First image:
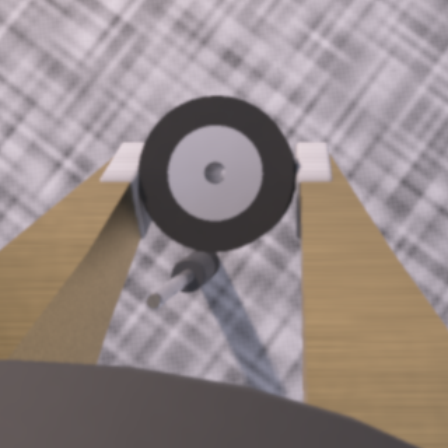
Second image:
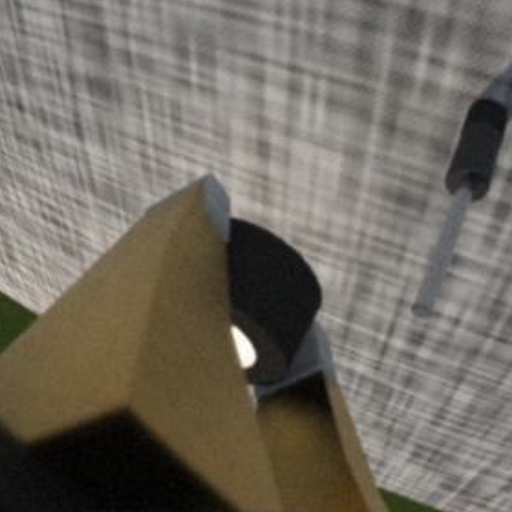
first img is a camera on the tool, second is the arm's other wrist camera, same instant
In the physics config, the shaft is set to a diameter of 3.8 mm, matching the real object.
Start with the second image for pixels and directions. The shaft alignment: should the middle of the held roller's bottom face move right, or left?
Right
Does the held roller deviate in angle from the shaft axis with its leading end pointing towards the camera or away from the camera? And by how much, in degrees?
Towards, 2°
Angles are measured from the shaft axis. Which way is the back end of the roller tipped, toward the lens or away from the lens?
Away from the lens
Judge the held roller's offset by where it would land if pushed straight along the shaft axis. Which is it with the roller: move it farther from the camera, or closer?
Move it closer to the camera, 8.8 mm.
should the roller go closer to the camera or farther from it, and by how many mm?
closer to the camera, 8.8 mm
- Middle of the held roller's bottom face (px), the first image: (229, 176)
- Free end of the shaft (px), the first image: (153, 301)
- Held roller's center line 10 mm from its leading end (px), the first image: (221, 174)
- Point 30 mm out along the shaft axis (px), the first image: (103, 338)
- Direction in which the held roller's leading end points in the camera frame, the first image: [0.05, 0.08, 1.00]
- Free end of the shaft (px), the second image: (420, 313)
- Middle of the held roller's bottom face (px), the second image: (250, 270)
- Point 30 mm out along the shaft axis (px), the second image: (358, 457)
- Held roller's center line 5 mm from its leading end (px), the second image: (238, 289)
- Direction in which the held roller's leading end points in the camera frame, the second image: [0.45, -0.58, 0.68]
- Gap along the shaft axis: 2.8 mm
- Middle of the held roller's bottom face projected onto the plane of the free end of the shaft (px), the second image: (257, 260)
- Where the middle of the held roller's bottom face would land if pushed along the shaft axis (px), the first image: (231, 176)
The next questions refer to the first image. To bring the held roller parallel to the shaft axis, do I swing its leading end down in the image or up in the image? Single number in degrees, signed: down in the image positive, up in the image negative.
0
